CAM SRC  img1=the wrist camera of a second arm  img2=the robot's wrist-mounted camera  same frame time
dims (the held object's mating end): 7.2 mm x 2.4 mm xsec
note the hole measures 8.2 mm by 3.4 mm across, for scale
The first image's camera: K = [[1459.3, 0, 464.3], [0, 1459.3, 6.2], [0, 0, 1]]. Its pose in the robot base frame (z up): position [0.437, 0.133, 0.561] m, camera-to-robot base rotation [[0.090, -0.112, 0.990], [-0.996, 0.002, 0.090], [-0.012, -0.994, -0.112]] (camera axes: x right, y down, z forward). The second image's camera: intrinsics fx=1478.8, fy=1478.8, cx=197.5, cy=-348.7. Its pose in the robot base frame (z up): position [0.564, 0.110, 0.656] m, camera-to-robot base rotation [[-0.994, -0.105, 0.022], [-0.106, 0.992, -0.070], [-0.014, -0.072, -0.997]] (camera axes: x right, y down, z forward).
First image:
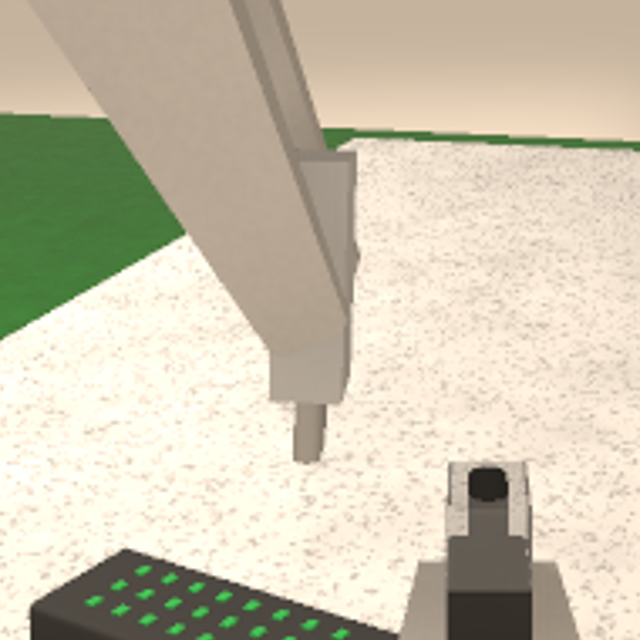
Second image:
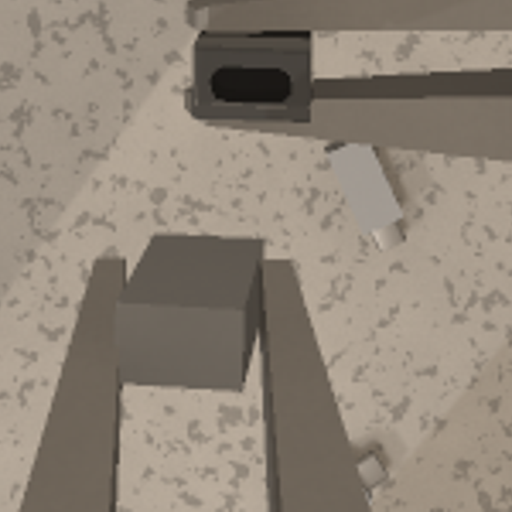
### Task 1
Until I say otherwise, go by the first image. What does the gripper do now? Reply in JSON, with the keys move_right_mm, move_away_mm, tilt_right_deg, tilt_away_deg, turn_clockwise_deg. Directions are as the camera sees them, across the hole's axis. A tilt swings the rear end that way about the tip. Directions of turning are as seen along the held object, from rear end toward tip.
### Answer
{"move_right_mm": 15.7, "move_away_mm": -3.9, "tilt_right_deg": -2, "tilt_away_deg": -2, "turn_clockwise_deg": 0}

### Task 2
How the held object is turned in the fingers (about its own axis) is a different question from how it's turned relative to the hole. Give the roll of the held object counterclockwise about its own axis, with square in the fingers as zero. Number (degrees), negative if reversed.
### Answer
0
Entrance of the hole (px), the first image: [488, 483]
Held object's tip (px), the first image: [309, 452]
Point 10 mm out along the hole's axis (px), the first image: [488, 369]
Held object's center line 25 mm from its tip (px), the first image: [317, 171]
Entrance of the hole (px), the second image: [251, 85]
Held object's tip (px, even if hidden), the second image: [215, 252]
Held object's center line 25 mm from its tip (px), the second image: [180, 340]
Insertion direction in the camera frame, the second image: [0.08, 0.08, 0.99]
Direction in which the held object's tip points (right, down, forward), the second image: [0.13, 0.11, 0.99]
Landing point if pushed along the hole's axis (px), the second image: [216, 247]
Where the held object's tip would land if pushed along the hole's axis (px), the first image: [309, 470]

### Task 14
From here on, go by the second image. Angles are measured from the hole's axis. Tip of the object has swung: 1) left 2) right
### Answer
2

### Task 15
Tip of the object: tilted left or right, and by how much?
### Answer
Right by 2°
